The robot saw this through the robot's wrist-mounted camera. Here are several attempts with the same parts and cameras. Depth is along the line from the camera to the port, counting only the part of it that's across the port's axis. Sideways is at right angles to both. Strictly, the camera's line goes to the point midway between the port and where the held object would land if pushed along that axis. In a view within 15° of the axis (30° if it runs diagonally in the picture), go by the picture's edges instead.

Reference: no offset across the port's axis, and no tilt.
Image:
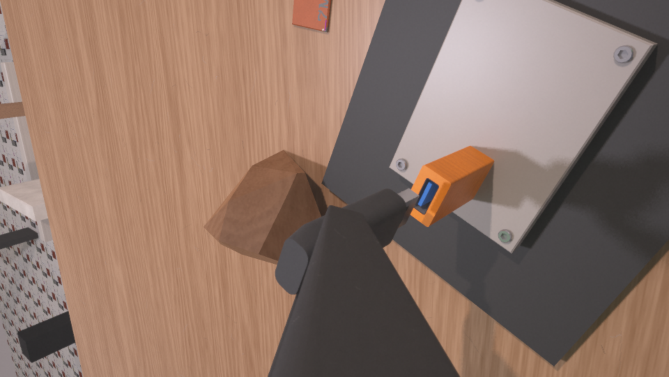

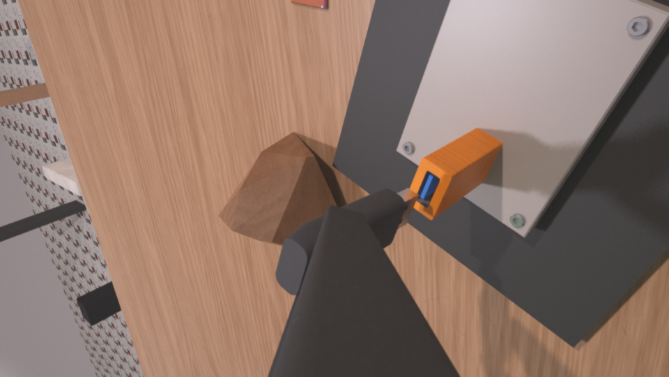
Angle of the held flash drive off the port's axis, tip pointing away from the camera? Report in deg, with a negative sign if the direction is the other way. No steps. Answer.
7

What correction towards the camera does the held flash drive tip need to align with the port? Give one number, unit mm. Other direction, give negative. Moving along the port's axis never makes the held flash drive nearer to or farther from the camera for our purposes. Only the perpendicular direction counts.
4

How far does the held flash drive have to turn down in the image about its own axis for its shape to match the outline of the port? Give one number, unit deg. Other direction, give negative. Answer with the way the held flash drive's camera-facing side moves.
3
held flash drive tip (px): (407, 206)
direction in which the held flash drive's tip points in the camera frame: [0.64, -0.25, 0.73]

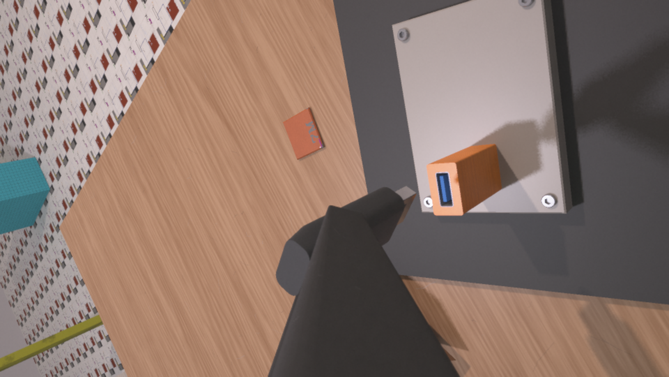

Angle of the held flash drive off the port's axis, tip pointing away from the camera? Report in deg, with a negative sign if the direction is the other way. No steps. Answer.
1

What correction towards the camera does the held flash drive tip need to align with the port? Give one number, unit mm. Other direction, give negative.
1

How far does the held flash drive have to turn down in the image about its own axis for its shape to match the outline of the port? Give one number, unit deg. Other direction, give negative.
-36
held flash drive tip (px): (404, 203)
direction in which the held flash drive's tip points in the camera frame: [0.62, -0.27, 0.74]

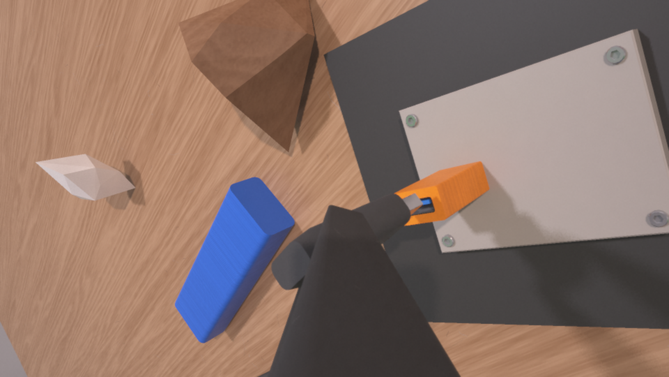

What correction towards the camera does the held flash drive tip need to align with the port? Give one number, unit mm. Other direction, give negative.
-3

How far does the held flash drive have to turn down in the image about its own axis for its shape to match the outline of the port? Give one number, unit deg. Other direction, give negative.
26
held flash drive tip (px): (407, 208)
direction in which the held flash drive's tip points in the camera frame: [0.65, -0.23, 0.73]
